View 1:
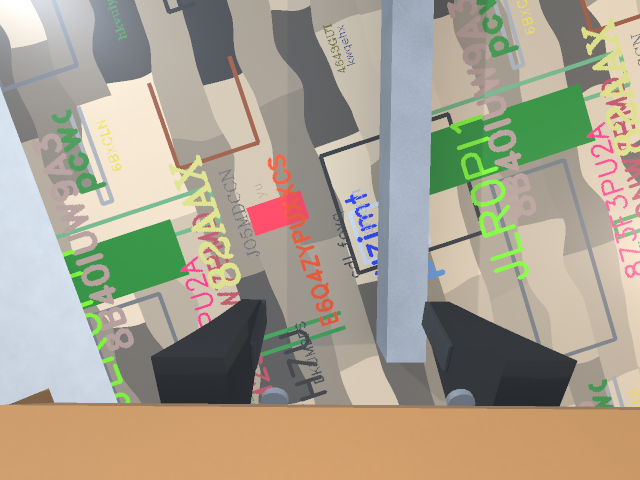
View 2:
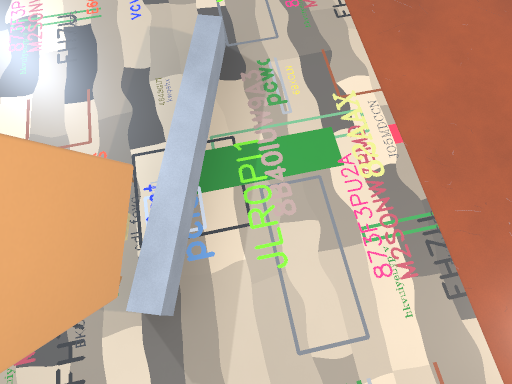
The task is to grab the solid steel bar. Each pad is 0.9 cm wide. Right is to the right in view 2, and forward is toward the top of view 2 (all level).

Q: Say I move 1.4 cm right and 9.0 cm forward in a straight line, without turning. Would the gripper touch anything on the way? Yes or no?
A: No
